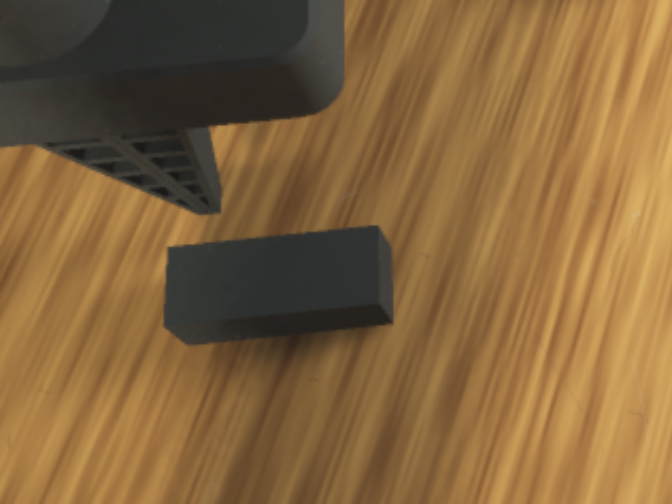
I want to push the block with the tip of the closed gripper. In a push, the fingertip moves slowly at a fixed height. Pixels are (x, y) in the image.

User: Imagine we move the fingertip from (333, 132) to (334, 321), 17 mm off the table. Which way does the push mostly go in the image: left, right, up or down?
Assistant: down

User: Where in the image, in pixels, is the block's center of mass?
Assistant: (282, 285)

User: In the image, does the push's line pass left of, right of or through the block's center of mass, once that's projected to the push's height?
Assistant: Right of it

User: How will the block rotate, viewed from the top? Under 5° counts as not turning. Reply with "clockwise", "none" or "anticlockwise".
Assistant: clockwise
